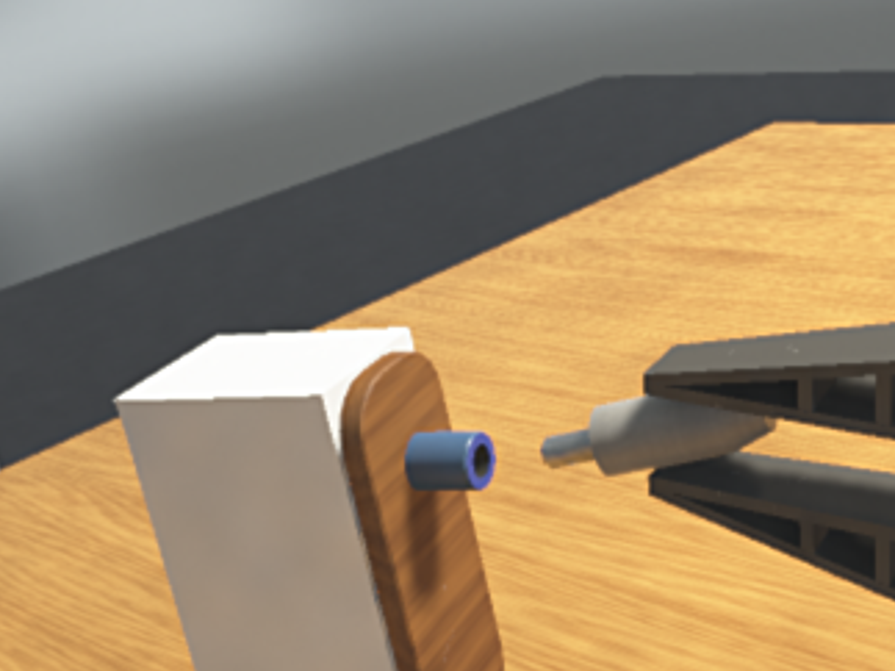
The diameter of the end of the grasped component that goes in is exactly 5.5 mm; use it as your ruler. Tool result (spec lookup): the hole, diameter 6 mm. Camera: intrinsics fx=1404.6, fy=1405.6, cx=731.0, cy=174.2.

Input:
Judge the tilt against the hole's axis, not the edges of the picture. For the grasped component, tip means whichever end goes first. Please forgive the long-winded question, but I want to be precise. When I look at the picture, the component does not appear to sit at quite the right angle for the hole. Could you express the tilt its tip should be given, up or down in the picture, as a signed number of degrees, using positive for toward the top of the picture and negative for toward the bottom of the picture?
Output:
+9.9°
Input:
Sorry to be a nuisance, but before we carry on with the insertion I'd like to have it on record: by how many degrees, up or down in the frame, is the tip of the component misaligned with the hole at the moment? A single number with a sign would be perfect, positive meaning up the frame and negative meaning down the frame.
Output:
-9.9°
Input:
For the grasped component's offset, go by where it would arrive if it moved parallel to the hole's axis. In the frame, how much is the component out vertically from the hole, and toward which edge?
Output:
1 mm, toward the top edge
